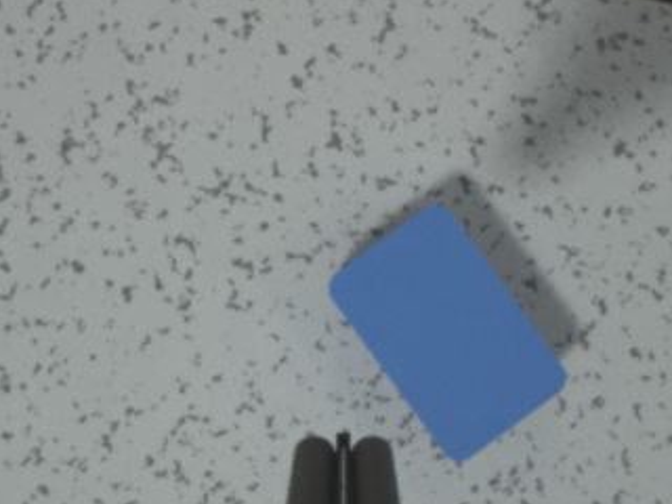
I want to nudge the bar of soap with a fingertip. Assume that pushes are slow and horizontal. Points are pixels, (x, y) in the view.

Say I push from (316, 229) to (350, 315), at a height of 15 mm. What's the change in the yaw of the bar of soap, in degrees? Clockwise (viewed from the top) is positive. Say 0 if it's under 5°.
-21
